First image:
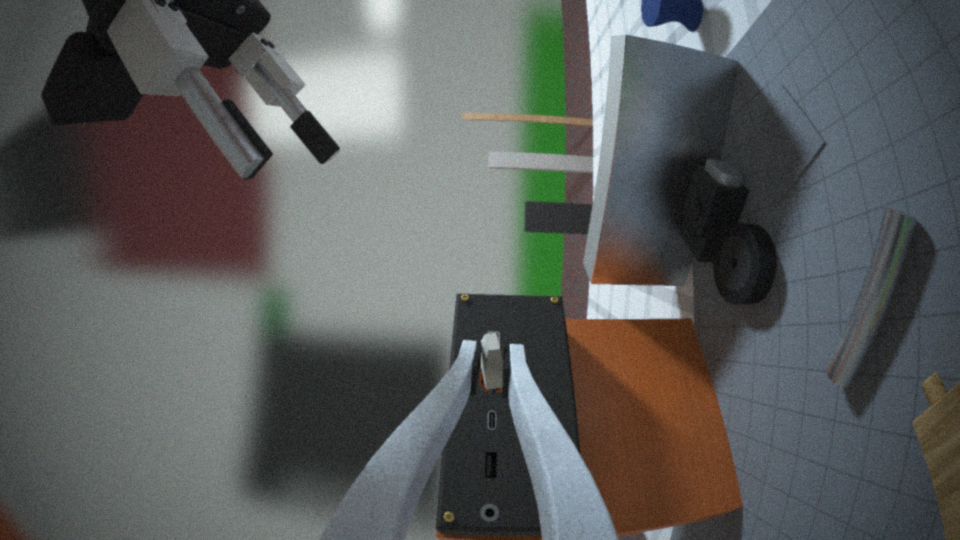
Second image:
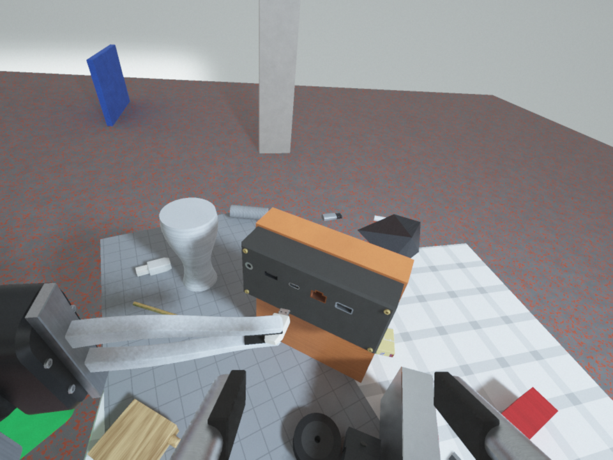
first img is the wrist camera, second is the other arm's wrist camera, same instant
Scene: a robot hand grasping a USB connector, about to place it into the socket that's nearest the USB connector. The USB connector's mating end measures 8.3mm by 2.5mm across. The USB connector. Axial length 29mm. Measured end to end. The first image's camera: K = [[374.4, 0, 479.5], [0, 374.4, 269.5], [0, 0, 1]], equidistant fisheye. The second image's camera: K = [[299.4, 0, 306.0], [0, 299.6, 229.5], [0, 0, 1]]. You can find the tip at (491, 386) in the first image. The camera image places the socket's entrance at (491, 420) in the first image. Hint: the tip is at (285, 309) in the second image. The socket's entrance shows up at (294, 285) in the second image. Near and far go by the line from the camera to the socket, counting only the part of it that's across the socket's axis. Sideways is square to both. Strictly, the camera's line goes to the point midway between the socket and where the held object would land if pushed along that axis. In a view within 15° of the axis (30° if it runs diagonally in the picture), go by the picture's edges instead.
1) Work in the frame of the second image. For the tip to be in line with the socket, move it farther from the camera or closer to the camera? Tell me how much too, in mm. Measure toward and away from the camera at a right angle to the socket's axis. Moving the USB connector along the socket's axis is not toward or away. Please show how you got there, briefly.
The second image: tip at (285, 309), socket at (294, 285)
The first image: tip at (491, 386), socket at (491, 420)
Let g be the gap along the axis, d the offset away from the second image's camera, and s the offset to the right in the second image
s ≈ 4.8 mm
In the second image it looks 18.3 mm out along the axis: 0.8 g + 0.6 d - 0.01 s = 18.3
In the first image it looks -1.4 mm across the axis (right is positive): 0.97 d + 0.24 s = -1.4
Solving: g = 24.9 mm, d = -2.6 mm
Answer: 2.6 mm farther
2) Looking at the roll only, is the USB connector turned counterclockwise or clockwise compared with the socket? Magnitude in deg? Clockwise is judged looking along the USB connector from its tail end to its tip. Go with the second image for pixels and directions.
11° counterclockwise
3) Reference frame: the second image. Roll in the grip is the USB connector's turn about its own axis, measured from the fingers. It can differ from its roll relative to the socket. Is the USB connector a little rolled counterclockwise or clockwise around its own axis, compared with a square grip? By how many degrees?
14° counterclockwise
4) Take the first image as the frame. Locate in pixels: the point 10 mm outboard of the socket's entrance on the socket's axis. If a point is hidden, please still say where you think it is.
(492, 412)
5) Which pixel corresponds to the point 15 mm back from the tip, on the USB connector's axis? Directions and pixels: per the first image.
(491, 364)
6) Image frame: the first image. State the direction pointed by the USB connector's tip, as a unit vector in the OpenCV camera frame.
[0.01, 0.79, 0.61]
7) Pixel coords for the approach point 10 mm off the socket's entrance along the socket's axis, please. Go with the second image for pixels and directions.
(288, 294)
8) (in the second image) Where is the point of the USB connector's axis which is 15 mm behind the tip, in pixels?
(277, 326)
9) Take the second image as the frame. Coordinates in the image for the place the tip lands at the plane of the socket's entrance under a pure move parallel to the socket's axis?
(300, 287)
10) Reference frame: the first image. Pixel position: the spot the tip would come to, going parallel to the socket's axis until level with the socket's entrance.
(489, 409)
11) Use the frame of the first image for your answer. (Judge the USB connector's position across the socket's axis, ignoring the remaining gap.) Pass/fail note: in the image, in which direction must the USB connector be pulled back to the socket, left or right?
Right
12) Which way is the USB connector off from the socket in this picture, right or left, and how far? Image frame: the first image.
Left, 1.3 mm
